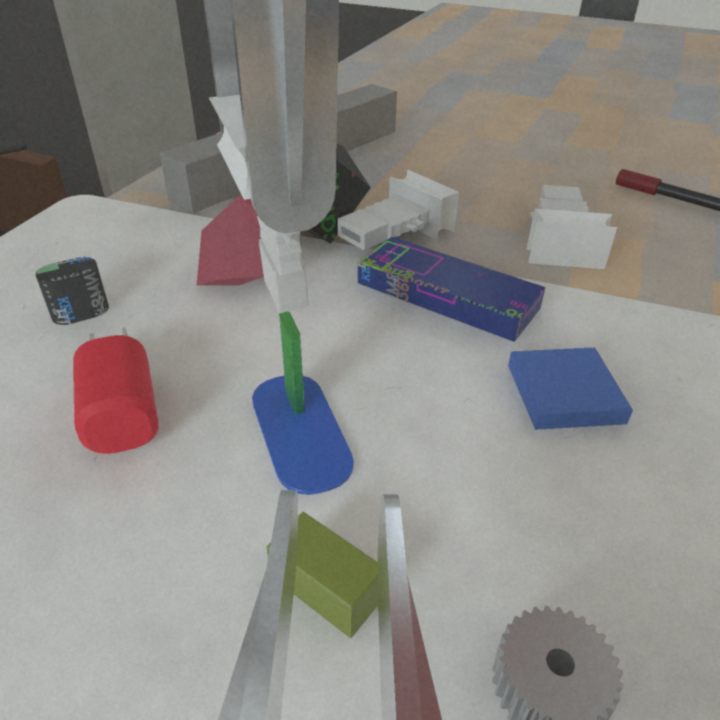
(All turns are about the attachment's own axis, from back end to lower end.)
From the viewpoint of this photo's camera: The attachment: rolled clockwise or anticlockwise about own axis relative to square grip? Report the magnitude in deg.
0 deg

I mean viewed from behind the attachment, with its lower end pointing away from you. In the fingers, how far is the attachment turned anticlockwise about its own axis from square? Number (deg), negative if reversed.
0

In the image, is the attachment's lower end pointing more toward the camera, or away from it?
away
